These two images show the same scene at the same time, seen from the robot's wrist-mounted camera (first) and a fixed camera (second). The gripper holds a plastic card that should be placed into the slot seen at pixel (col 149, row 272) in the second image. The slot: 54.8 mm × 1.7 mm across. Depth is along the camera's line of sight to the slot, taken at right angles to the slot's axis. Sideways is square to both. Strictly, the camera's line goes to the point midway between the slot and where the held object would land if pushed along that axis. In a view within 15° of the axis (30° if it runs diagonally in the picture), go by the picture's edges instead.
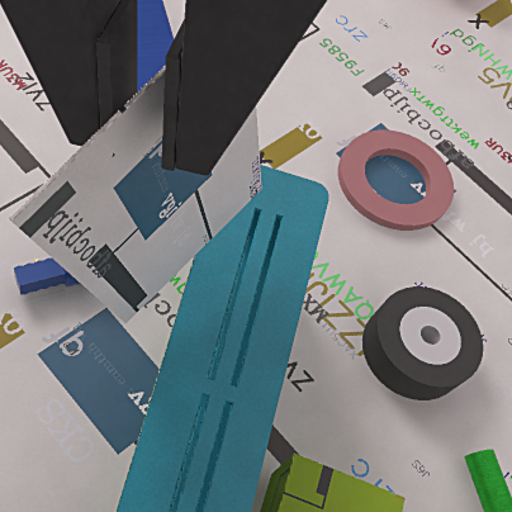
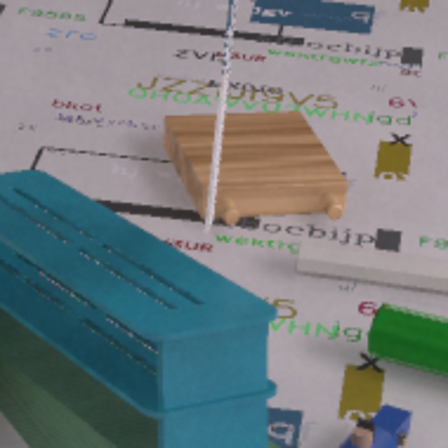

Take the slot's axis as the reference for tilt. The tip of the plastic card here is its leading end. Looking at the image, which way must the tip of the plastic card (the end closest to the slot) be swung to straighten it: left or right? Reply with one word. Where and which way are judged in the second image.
right
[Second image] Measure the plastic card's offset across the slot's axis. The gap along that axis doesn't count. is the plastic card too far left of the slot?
no
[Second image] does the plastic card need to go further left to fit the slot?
yes
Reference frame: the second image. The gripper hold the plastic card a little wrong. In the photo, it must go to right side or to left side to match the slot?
Left side
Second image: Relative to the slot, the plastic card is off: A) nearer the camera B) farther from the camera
B
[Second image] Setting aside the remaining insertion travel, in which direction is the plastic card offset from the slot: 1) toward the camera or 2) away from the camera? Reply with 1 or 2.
2
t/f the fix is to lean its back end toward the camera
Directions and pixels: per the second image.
true
